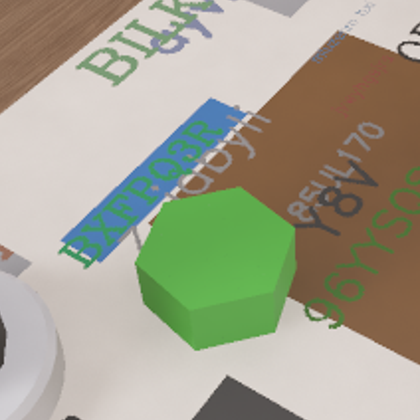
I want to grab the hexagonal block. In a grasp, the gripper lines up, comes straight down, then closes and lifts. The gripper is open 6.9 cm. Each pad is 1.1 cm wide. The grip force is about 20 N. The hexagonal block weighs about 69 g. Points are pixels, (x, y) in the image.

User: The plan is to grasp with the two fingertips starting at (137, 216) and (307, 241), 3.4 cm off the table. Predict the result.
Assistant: The fingers miss it, and close on air.
